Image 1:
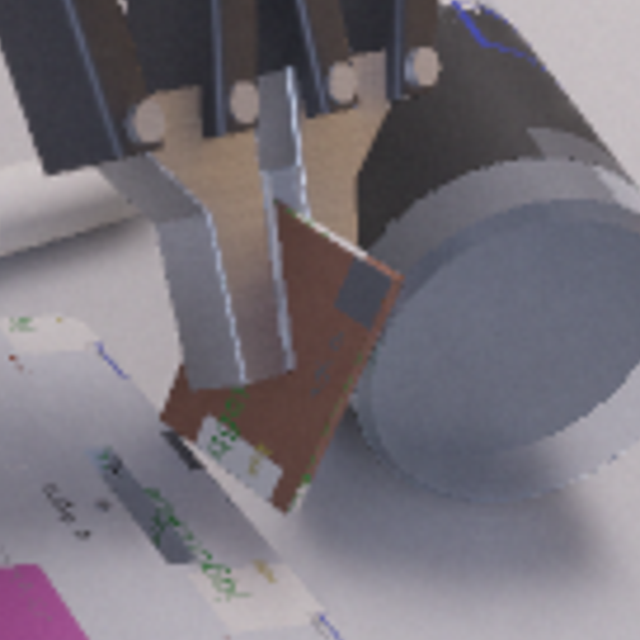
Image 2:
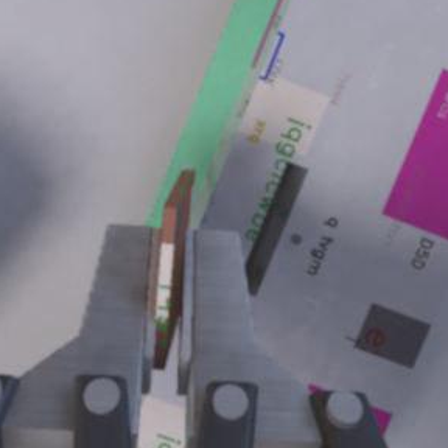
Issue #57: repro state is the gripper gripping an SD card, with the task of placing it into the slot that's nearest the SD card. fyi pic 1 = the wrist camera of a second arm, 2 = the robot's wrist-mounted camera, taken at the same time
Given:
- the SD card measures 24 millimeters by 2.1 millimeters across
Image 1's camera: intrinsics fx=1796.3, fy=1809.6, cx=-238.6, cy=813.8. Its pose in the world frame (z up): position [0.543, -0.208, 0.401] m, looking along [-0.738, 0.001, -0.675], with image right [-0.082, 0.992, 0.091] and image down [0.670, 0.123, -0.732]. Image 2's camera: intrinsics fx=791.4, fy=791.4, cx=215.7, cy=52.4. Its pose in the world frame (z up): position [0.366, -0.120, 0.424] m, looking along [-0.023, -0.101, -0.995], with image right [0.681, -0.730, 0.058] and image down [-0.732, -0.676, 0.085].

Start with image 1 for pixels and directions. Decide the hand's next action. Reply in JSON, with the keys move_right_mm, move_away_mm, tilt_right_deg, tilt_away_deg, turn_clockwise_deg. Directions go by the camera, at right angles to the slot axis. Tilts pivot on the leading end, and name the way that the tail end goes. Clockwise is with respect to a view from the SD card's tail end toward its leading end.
{"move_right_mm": -9.3, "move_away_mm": -13.2, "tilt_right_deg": -6, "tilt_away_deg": -4, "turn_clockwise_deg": 17}
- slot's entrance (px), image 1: (138, 503)
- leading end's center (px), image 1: (225, 465)
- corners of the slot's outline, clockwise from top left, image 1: (81, 449), (110, 447), (199, 561), (168, 565)
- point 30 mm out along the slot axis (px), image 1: (199, 280)
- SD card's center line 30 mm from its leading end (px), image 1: (318, 247)
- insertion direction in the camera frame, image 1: [-0.09, 0.73, 0.68]
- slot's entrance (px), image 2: (271, 229)
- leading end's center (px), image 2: (184, 230)
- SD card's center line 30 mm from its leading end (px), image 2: (165, 284)
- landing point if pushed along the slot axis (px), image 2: (184, 228)
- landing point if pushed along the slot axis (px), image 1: (224, 470)
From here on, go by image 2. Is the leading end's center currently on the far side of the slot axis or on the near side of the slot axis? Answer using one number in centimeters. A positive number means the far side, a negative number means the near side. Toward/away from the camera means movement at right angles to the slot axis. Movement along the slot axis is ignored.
-0.41
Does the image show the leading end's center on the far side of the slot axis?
no
